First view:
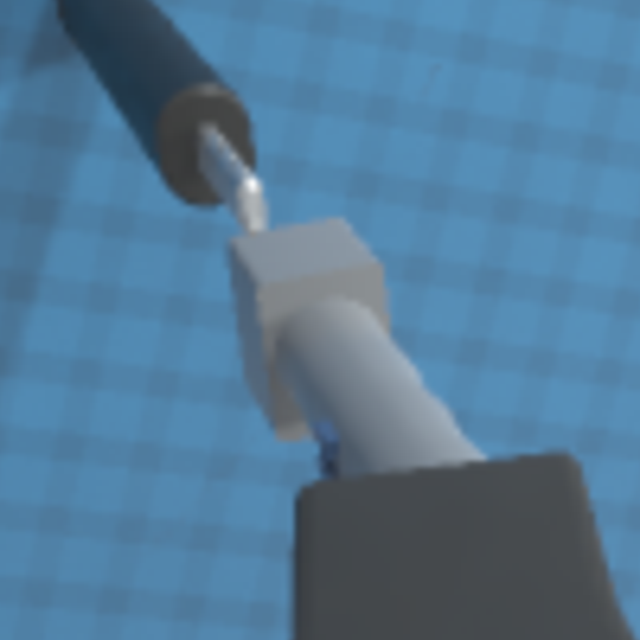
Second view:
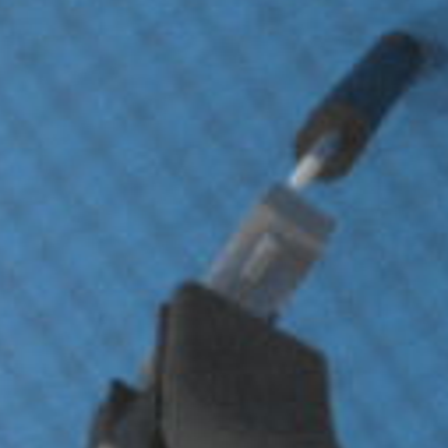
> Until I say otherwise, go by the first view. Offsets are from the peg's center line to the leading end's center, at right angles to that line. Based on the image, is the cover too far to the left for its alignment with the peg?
Yes

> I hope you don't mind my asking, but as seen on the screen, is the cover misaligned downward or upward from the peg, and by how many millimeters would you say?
Upward, 1 mm

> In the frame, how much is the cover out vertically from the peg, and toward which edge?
1 mm, toward the top edge

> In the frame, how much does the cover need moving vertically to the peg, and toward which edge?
1 mm, toward the bottom edge
